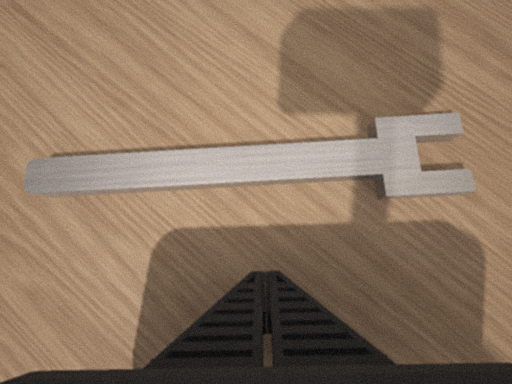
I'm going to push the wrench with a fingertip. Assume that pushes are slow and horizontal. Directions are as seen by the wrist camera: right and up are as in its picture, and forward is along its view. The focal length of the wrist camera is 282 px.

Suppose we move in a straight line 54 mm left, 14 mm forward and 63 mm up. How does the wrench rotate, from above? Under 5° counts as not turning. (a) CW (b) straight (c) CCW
a
